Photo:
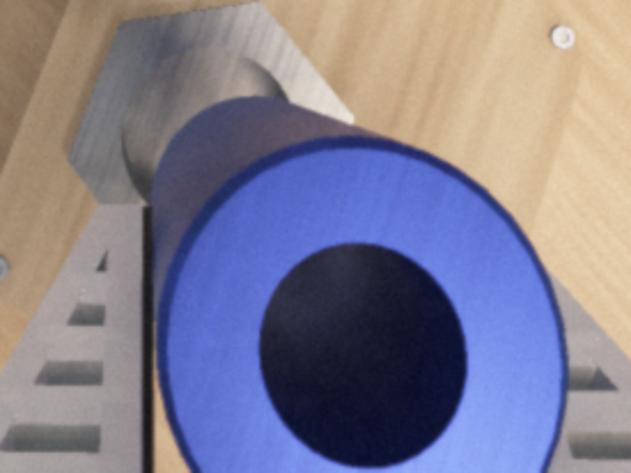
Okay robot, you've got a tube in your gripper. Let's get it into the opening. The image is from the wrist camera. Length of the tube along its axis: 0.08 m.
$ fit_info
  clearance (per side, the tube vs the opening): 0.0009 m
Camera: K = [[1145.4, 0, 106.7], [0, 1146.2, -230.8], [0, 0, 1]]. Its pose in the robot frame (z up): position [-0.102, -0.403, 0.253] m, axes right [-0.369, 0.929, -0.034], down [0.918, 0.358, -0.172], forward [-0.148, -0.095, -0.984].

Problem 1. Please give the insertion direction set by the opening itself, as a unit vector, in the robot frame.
[0.00, 0.00, -1.00]

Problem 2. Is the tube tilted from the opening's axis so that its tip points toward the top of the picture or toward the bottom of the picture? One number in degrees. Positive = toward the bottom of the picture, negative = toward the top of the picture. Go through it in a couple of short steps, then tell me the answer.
Tip at (257, 206)
50 mm back along its center line: (306, 274)
If it were straight, that would be at (307, 312)
The difference has a component of 36.9 px toward the top of the picture
At about 11.0 px/mm, that's 36.9 / 11.0 = 3.4 mm
Its back end leans asin(3.4 / 50) = 4° that way, so its tip points toward the bottom of the picture
=> 4

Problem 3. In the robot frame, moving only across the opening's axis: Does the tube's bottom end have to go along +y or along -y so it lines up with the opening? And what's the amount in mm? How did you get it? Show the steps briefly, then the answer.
Move right ≈ -4.3 mm, along [-0.37, 0.93, 0.00]
Move toward the bottom of the picture ≈ -3.0 mm, along [0.93, 0.37, 0.00]
y: -4.3 × 0.93 + -3.0 × 0.37 = -5.1 mm
=> 5.1 mm -y

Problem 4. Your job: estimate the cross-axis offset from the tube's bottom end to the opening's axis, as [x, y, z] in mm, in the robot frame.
[-1.2, -5.1, 0.0]

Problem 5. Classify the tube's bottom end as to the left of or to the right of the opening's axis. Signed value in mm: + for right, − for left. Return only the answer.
4.3

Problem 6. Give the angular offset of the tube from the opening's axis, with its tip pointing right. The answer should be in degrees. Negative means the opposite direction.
0

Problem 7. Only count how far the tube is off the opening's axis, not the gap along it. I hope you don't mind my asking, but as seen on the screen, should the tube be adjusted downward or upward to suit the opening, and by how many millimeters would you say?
Upward, 3.0 mm

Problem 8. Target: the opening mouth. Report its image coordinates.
(210, 139)

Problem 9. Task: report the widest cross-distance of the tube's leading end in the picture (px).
228

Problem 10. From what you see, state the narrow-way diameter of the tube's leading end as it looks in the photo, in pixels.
212

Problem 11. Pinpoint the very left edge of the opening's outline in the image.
(121, 138)

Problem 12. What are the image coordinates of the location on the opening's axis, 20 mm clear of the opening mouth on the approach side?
(216, 157)

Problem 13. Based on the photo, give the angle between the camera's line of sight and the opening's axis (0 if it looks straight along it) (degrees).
8

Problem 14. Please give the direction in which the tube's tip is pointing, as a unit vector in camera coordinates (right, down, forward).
[0.03, 0.24, 0.97]

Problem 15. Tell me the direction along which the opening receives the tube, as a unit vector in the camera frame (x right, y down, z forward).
[0.03, 0.17, 0.98]

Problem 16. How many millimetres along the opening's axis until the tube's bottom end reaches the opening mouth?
Can't tell exactly when looking along the axis: roughly 37 to 59 mm. A look from the side would settle it.

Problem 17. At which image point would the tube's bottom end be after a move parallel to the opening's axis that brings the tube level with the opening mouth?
(234, 156)
